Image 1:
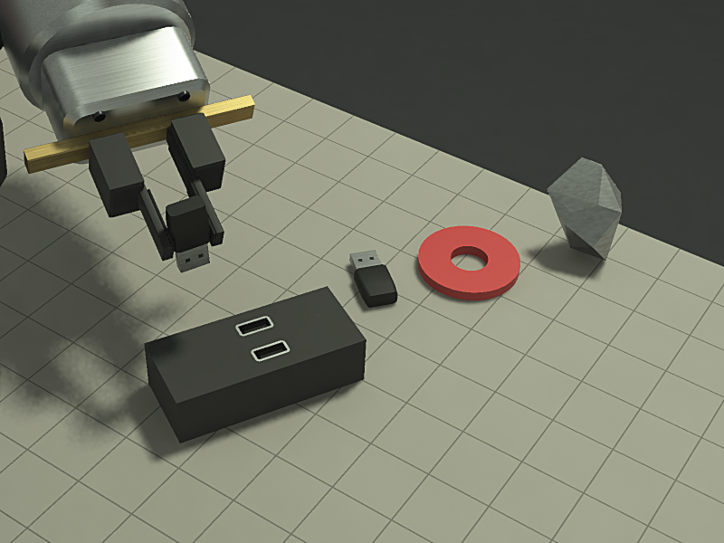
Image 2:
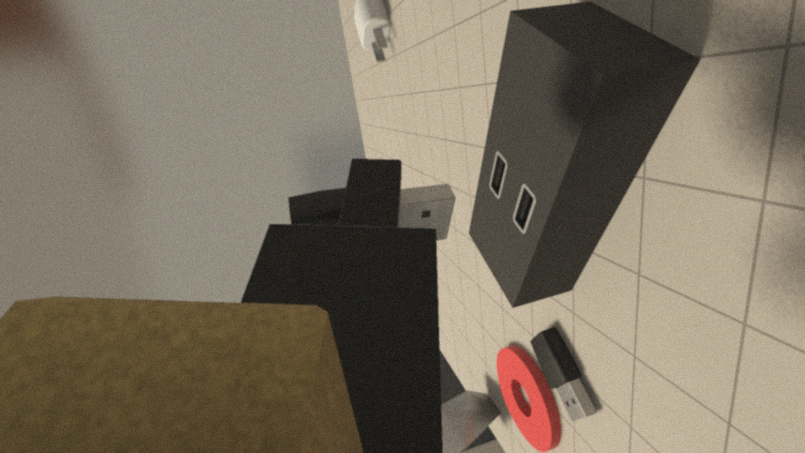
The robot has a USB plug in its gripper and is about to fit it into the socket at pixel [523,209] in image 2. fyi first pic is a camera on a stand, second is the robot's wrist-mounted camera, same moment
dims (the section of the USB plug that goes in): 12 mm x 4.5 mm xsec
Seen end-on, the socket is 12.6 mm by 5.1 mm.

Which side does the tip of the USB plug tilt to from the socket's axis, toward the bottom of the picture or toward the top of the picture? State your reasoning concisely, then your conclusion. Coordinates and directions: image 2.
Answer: Tip at [447, 212]
10 mm back along its center line: [400, 218]
If it were straight, that would be at [401, 222]
The difference has a component of 4.3 px toward the top of the picture
At about 5.0 px/mm, that's 4.3 / 5.0 = 0.9 mm
Its rear end leans asin(0.9 / 10) = 5° that way, so its tip points toward the bottom of the picture
Final answer: Down
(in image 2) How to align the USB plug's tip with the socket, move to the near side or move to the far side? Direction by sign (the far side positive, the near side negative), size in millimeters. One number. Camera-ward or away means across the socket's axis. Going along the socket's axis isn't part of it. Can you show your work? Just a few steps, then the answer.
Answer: Image 2: tip at [447, 212], socket at [523, 209]
Image 1: tip at [193, 264], socket at [254, 326]
Let g be the gap along the axis, d the offset away from image 2's camera, and s the offset downward in image 2
s ≈ -3.5 mm
In image 2 it looks 14.6 mm out along the axis: 0.87 g + 0.49 d + 0.01 s = 14.6
In image 1 it looks -22.8 mm across the axis (right is positive): 0.95 d + 0.32 s = -22.8
Solving: g = 29.7 mm, d = -22.8 mm
Final answer: 22.8
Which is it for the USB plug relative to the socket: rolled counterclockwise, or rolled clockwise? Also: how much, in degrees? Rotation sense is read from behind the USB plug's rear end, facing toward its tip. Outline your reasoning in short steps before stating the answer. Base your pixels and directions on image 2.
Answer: Across its tip, its midline runs from [444, 205] to [451, 219]
Matched to the socket, that would run from [444, 205] to [451, 219]
So it's rolled about 0°
Final answer: 0 deg
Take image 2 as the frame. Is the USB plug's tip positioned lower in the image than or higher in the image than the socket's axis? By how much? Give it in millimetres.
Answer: 3.5 mm higher
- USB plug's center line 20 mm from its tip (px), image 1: [188, 227]
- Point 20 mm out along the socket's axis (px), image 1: [253, 288]
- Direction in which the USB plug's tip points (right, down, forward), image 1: [0.00, 0.70, 0.72]
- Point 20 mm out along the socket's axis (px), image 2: [457, 225]
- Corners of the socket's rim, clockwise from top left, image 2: [524, 186], [534, 198], [523, 231], [514, 219]
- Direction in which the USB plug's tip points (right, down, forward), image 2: [0.96, -0.13, 0.23]
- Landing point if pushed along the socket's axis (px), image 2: [572, 183]
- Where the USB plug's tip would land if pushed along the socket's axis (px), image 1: [197, 320]
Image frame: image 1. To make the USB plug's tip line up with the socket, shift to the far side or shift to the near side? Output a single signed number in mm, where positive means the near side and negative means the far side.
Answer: 4.7
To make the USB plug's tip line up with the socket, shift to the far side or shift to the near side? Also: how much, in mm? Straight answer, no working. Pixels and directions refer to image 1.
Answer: 4.7 mm to the near side
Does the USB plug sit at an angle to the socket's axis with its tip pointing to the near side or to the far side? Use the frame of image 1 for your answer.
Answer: Far side
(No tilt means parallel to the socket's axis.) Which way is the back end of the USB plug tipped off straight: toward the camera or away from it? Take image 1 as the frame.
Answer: The back end is tipped toward the camera.
